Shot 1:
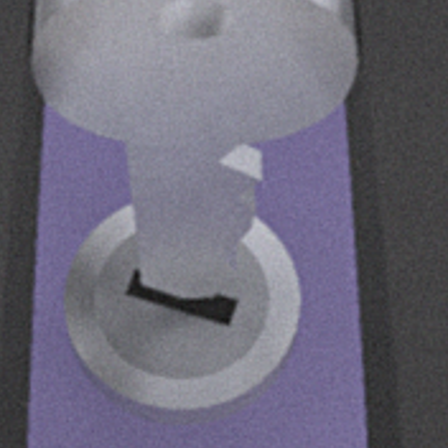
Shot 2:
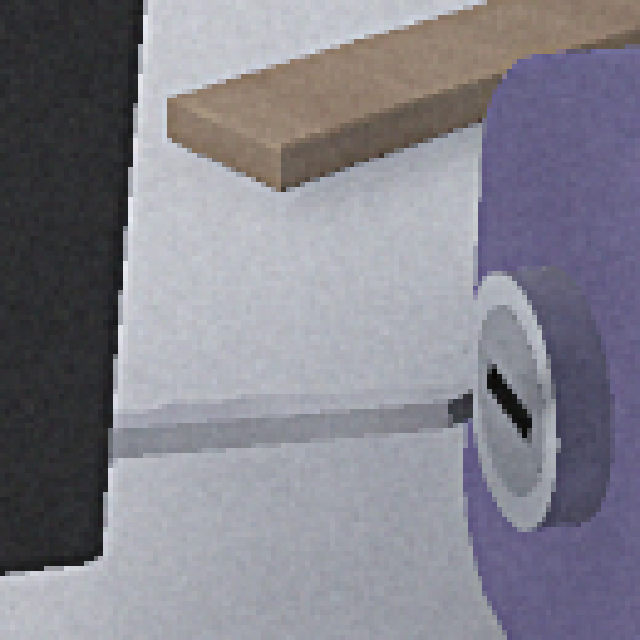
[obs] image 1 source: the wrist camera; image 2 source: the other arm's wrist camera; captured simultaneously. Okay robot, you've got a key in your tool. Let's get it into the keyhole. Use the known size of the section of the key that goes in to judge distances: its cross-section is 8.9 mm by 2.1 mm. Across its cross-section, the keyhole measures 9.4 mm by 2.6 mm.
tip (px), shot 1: (197, 285)
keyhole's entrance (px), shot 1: (181, 297)
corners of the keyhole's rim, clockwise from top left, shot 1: (135, 268), (239, 300), (229, 327), (124, 294)
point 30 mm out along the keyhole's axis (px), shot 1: (176, 116)
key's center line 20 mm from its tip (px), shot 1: (196, 179)
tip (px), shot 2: (467, 401)
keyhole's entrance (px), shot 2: (509, 401)
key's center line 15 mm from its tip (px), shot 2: (279, 417)
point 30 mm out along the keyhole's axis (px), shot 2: (126, 449)
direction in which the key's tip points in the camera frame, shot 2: [0.96, -0.07, 0.25]
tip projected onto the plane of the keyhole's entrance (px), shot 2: (503, 396)
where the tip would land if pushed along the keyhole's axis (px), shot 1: (197, 299)

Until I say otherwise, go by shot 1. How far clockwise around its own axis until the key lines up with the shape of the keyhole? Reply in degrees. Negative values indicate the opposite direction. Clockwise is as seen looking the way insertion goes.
19

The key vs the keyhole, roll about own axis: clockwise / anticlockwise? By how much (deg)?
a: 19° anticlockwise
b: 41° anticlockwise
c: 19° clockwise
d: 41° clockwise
a

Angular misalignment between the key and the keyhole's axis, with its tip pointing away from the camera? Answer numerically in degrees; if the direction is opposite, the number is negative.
2
